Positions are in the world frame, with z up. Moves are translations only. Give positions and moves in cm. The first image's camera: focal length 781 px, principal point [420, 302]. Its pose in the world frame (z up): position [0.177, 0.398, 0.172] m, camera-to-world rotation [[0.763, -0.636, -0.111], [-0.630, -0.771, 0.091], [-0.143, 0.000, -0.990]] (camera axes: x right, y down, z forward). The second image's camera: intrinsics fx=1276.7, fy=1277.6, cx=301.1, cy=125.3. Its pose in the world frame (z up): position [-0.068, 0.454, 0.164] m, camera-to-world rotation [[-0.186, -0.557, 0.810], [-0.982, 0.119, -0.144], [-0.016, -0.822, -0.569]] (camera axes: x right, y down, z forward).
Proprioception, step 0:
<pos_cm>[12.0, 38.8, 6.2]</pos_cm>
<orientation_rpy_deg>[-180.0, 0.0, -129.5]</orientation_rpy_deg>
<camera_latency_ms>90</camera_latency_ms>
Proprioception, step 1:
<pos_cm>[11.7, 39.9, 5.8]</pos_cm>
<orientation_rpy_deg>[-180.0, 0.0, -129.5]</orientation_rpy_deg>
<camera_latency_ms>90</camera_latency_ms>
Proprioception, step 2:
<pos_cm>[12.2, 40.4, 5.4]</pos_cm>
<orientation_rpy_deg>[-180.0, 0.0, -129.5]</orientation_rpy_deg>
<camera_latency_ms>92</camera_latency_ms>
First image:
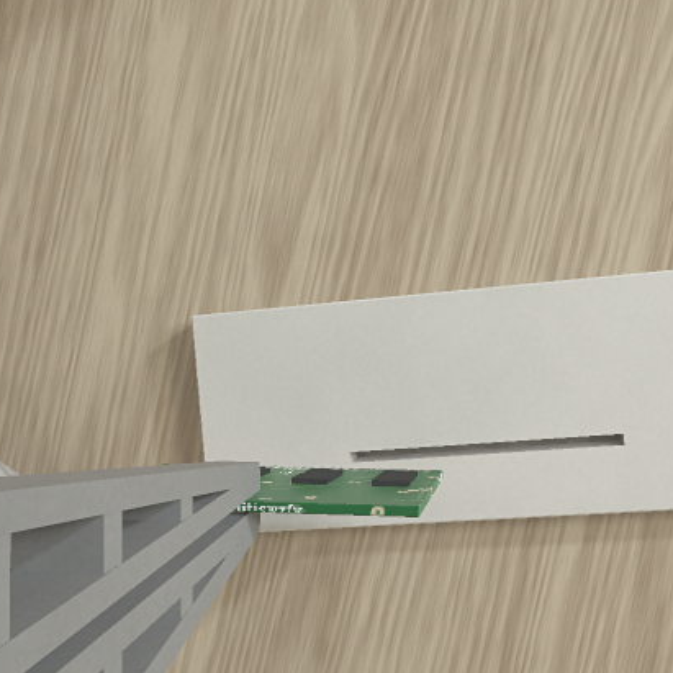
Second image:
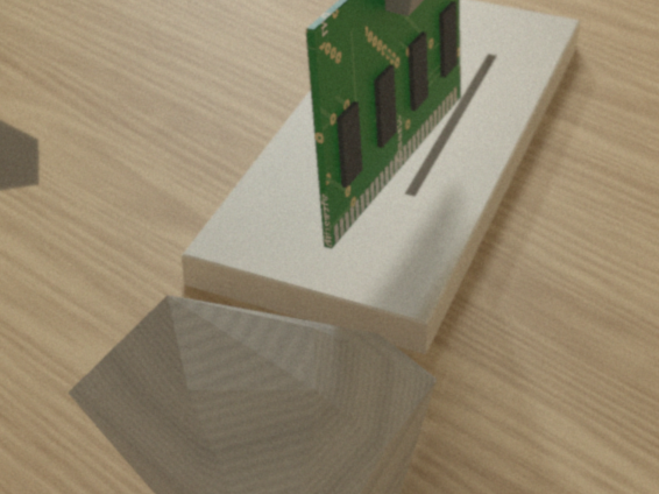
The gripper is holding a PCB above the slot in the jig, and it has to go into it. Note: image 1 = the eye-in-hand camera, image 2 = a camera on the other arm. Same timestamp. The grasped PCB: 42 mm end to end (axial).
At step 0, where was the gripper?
[12.0, 38.8, 6.2]

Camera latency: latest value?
92 ms

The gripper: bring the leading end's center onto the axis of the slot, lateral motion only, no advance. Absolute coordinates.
[15.2, 38.4, 5.4]
